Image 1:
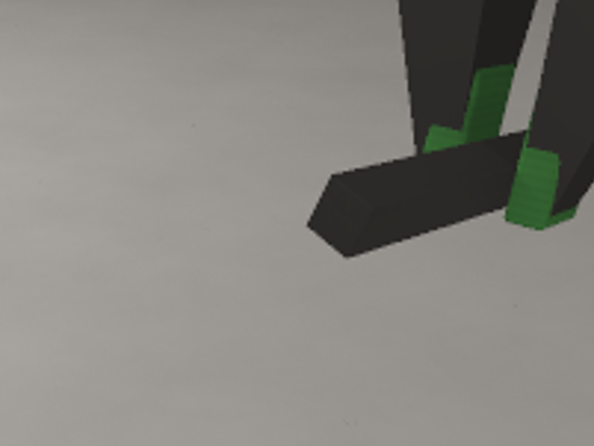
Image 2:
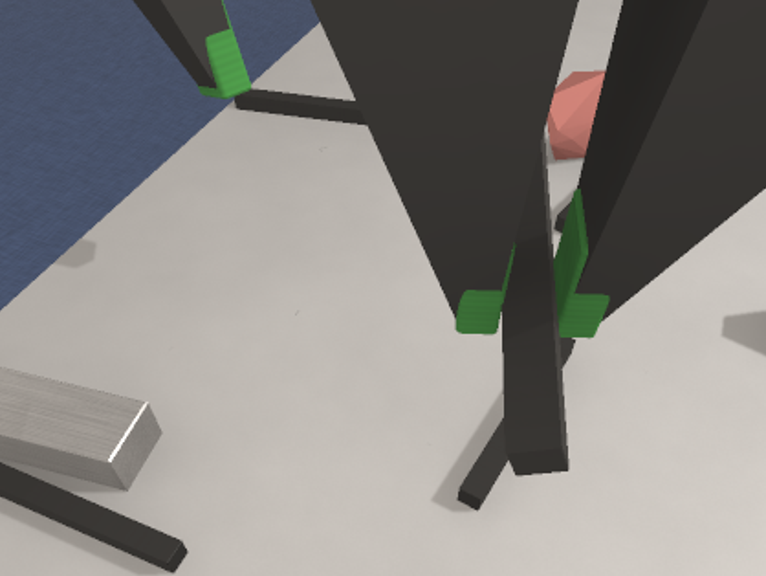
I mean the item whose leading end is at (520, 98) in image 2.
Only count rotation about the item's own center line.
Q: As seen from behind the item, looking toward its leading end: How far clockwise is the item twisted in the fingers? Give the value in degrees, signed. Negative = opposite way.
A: -19.9
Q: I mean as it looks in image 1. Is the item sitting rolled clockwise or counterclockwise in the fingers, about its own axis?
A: Clockwise
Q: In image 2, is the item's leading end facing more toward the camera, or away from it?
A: Away
